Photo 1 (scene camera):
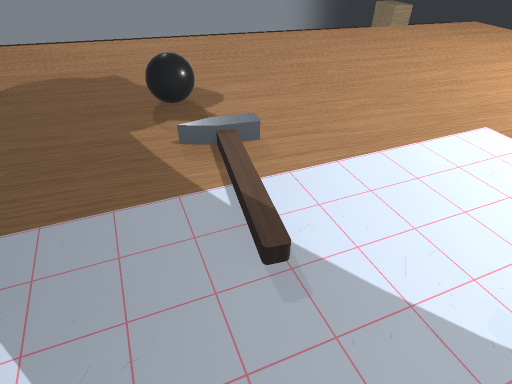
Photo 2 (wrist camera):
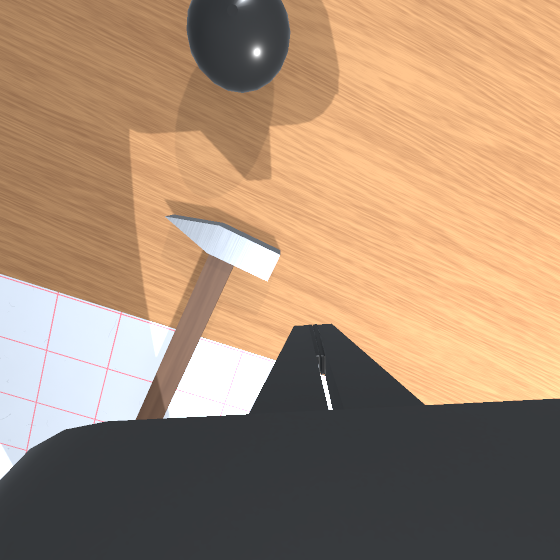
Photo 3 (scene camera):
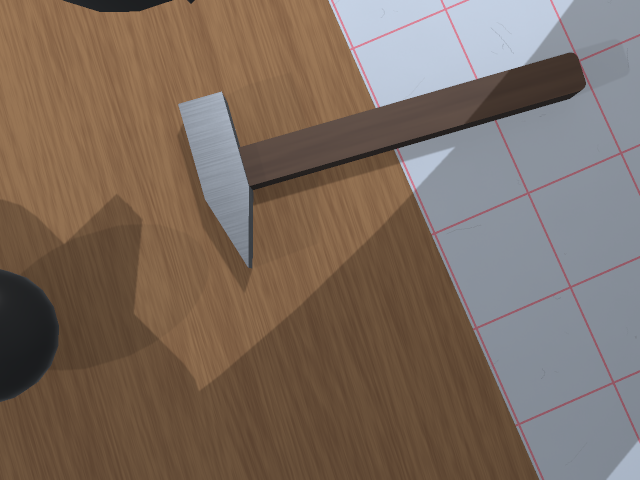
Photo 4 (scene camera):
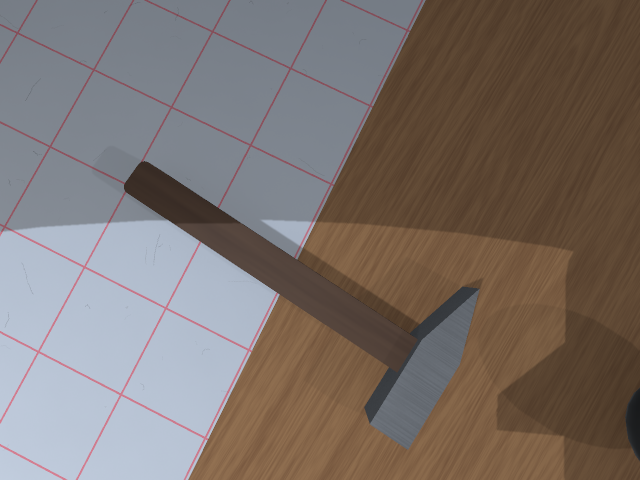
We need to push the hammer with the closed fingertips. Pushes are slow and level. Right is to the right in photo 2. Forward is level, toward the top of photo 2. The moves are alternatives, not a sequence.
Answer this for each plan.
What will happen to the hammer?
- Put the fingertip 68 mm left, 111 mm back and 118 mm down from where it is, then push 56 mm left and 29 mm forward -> It slides, and turns clockwise by about 20° (seen from above).
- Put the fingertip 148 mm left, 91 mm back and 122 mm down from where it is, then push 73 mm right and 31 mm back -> It slides, and turns counterclockwise by about 25° (seen from above).
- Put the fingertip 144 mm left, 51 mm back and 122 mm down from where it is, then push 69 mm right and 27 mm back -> It slides, and turns counterclockwise by about 25° (seen from above).
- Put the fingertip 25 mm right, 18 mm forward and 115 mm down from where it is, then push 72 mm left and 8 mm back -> It slides along with almost no turn.
